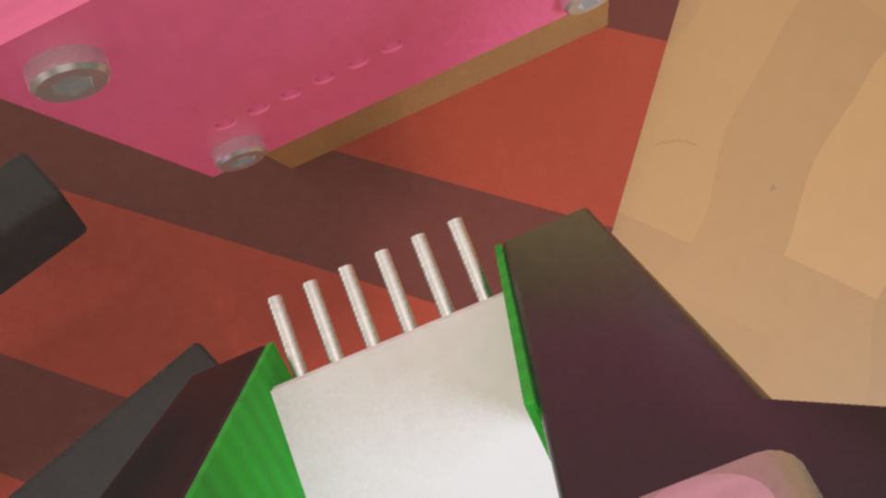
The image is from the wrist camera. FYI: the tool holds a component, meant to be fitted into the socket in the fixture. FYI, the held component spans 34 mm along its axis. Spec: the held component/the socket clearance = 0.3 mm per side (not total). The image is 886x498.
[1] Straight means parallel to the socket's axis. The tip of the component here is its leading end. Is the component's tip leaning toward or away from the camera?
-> It's leaning away from the camera.

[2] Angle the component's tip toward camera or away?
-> toward

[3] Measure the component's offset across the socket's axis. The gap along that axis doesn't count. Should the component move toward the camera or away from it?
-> away

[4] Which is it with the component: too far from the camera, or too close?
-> Too close to the camera, 2 mm.

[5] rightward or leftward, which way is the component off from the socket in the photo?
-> leftward

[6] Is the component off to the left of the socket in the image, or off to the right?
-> It's off to the left.
